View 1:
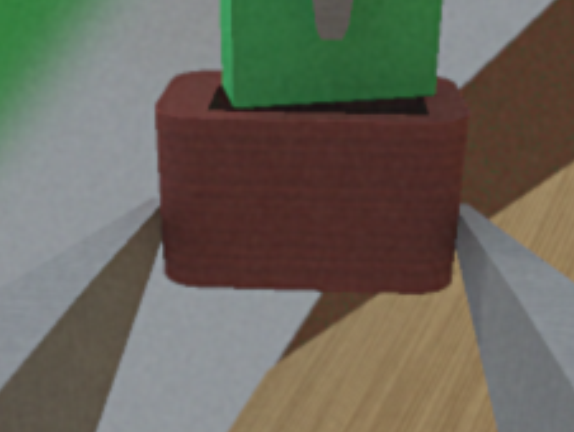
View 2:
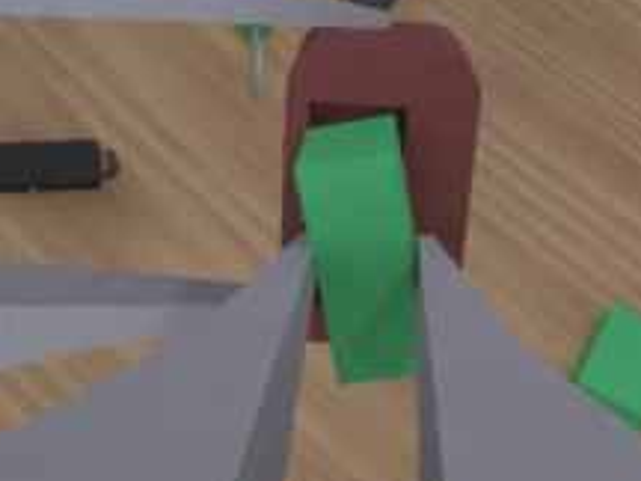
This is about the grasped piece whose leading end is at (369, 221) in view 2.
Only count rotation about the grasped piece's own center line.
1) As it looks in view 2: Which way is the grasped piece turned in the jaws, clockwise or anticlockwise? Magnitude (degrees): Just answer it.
Anticlockwise, 12°
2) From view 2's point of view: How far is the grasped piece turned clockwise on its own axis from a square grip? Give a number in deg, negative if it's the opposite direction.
-12
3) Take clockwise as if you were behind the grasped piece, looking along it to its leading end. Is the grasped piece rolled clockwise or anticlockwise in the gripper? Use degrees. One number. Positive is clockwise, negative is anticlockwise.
-12
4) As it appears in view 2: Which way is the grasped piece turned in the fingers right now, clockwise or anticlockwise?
Anticlockwise
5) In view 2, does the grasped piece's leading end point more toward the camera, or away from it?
Away
